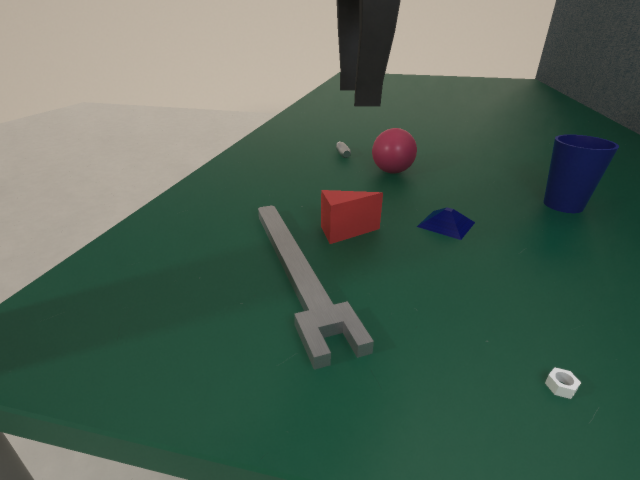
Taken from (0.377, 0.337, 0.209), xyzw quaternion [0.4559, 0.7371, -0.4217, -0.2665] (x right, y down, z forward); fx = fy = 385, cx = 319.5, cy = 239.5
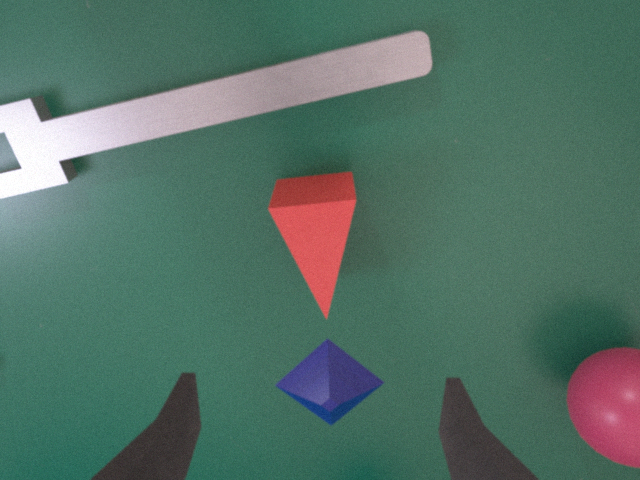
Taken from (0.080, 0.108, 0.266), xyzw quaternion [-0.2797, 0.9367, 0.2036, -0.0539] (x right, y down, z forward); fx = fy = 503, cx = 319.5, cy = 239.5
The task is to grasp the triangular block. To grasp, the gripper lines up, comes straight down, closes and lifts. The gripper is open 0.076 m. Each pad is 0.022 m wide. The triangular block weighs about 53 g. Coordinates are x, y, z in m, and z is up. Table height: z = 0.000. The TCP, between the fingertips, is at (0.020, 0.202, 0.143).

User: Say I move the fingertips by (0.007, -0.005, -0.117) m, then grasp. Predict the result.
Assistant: It's held firmly, and lifts cleanly.

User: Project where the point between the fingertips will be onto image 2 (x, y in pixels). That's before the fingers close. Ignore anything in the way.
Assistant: (315, 231)

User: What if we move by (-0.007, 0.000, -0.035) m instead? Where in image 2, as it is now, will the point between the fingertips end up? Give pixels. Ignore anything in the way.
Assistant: (335, 344)
